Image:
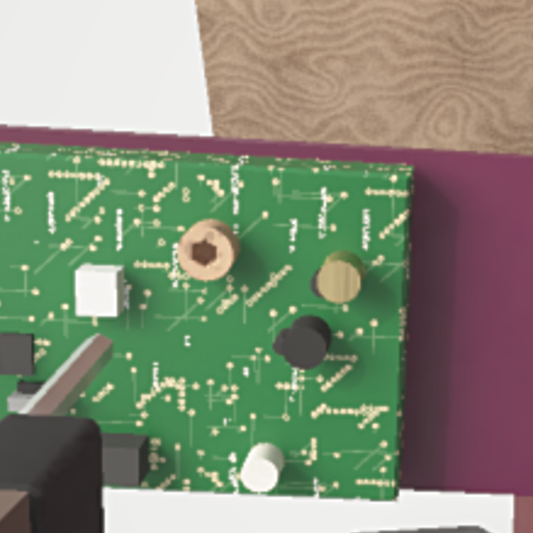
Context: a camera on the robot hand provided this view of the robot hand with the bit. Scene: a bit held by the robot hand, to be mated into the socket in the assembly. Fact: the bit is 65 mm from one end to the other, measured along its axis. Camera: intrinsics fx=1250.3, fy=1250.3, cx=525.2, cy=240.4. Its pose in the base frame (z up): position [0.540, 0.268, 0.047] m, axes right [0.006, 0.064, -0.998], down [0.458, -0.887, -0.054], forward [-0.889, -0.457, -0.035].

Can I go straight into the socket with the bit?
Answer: No. Shift the bit 1.5 mm right and 0.7 mm toward the bottom of the picture. Then push it straight in.
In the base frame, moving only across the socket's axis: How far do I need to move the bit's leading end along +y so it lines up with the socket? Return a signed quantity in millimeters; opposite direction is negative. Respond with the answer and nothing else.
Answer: -0.6
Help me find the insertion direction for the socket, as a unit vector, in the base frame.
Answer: [-0.97, -0.24, 0.00]
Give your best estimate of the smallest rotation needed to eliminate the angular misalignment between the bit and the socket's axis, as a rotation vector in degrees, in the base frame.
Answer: [0, -1, 1]
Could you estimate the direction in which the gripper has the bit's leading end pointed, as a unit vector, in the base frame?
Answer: [-0.98, -0.22, 0.01]
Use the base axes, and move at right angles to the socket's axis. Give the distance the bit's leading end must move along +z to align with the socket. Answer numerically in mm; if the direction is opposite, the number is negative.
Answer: -1.6
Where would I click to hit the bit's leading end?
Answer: (100, 347)
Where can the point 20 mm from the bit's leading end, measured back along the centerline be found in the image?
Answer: (47, 408)
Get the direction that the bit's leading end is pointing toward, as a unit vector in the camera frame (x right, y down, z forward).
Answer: [-0.03, -0.26, 0.97]
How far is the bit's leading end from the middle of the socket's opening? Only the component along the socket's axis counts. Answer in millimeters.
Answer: 51.1 mm
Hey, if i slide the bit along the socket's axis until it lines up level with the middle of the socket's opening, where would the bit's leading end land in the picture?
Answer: (195, 250)
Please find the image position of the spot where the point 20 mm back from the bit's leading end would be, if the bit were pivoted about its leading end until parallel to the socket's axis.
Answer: (44, 404)
